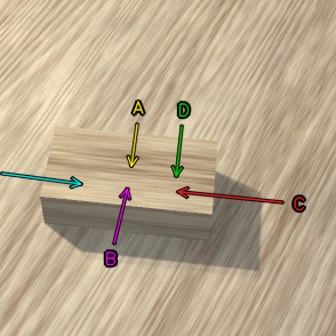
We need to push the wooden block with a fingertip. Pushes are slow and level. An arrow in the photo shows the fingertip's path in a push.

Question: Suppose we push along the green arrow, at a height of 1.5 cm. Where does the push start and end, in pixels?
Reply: From (181, 125) to (176, 175)

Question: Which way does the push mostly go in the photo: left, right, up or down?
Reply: down

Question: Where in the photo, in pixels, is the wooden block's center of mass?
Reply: (130, 182)

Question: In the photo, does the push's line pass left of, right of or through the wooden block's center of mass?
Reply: Right of it

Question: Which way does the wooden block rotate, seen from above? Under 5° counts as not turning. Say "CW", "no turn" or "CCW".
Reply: CW
